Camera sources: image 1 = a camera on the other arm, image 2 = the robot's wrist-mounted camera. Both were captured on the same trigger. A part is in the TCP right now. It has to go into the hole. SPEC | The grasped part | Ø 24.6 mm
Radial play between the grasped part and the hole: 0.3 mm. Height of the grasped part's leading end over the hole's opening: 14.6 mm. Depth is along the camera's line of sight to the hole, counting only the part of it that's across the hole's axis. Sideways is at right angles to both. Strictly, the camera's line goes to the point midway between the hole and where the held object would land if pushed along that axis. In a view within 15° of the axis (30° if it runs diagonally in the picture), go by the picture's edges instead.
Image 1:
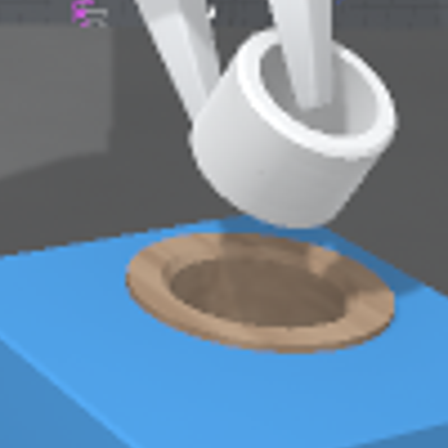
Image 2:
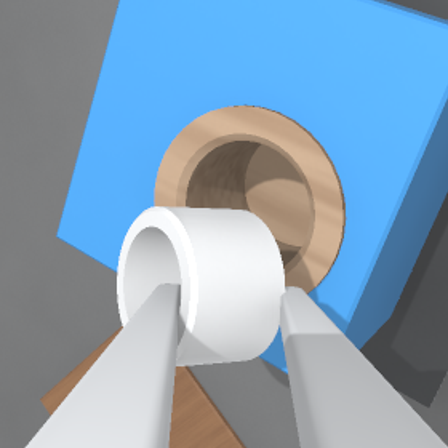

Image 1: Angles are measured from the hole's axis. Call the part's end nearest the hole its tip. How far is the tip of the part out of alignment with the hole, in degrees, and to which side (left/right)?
21 degrees, left
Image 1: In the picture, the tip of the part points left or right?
left
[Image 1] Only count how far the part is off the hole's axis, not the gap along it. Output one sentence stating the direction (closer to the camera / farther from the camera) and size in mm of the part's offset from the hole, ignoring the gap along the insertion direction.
The part is 11.3 mm farther from the camera.
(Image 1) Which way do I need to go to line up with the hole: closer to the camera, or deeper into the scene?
Closer to the camera.
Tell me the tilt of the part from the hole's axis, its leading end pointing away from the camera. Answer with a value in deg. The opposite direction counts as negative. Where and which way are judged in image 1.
+22
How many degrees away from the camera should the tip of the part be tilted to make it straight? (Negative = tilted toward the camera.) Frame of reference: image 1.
-22°
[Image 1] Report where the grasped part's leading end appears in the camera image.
[268, 162]
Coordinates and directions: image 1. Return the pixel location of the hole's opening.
[259, 284]
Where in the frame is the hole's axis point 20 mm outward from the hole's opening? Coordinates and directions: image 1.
[275, 155]
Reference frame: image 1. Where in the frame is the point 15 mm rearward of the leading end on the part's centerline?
[314, 94]
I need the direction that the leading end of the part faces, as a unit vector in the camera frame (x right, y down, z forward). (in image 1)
[-0.30, 0.67, 0.68]
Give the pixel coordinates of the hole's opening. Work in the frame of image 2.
[241, 210]
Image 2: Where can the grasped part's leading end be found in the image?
[237, 284]
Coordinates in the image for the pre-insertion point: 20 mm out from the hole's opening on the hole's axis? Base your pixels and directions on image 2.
[187, 230]
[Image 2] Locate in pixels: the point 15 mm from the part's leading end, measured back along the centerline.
[157, 286]
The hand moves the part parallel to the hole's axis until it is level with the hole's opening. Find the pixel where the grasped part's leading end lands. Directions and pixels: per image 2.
[272, 264]
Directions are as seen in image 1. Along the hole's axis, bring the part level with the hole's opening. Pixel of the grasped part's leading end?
[257, 253]
